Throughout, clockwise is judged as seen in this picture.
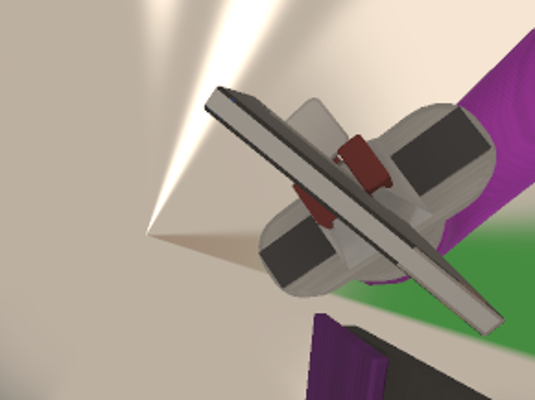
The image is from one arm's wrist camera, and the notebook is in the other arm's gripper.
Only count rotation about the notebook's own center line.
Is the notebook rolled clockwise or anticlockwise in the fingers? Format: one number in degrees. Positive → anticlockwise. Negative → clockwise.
+13

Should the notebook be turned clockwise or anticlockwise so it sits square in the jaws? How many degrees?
13° clockwise
